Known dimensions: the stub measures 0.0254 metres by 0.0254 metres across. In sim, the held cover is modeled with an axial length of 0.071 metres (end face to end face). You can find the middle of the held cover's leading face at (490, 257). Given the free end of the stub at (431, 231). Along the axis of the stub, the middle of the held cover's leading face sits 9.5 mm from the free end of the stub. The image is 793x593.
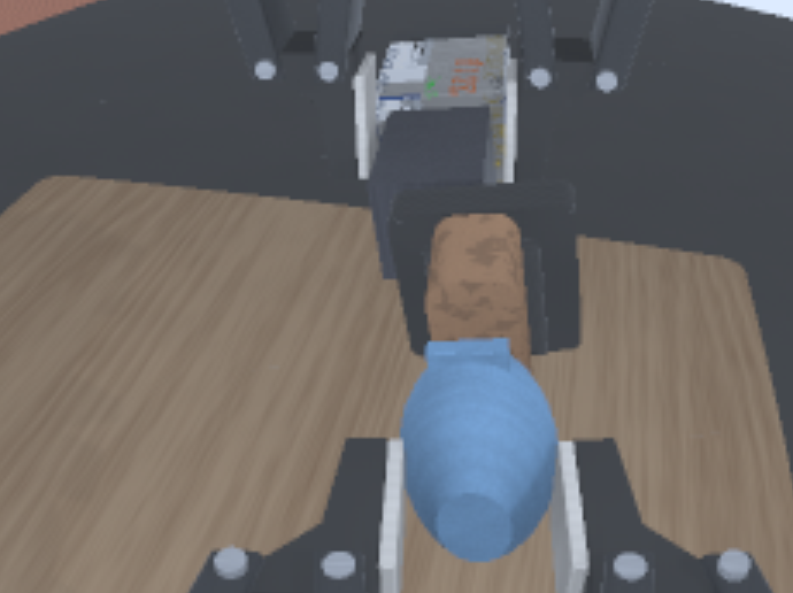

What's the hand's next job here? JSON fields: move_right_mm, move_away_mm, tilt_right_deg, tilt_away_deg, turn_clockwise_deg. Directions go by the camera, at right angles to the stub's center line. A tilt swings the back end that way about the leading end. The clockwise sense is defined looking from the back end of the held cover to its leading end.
{"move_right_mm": -13.5, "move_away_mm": 1.7, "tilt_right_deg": -1, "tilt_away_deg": -2, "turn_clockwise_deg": 1}
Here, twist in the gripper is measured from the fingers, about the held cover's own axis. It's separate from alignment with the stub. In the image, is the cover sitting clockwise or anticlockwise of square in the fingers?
anticlockwise
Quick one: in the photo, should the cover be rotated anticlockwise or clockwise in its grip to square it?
It should be rotated clockwise in its grip.
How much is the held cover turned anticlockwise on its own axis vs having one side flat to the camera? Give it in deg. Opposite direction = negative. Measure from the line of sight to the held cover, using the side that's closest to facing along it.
8
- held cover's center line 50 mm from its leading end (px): (481, 431)
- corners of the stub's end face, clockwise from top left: (366, 185), (483, 179), (492, 276), (382, 279)
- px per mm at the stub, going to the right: 4.5
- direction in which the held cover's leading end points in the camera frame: [0.15, -0.65, 0.75]
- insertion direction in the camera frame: [0.17, -0.62, 0.77]
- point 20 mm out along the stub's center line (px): (421, 285)
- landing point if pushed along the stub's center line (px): (492, 232)
